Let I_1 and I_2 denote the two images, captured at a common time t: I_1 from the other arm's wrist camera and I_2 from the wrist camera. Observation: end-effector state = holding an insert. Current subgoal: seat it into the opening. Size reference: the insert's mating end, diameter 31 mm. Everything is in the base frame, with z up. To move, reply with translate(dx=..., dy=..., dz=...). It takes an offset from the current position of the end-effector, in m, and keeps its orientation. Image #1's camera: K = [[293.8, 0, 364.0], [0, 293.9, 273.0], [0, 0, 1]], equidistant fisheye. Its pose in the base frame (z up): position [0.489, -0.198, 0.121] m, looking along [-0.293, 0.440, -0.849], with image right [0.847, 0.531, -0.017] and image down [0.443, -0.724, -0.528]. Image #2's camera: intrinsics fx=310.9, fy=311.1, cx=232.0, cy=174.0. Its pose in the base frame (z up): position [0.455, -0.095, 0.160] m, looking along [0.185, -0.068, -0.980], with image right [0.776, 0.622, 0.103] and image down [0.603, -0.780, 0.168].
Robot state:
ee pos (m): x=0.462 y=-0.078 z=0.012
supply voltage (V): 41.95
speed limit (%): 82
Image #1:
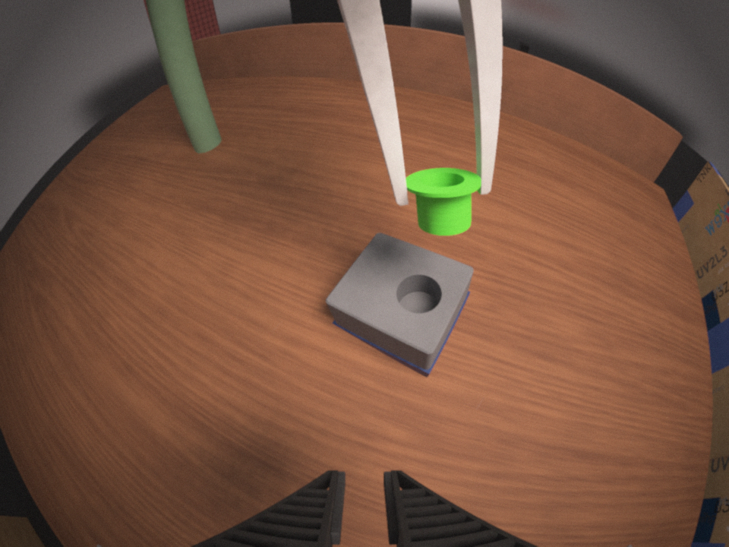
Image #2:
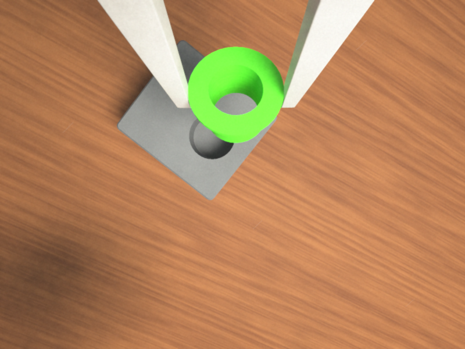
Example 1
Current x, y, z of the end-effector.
x=0.462 y=-0.078 z=0.012

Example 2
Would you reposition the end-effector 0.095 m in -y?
translate(dx=0.000, dy=-0.095, dz=0.000)
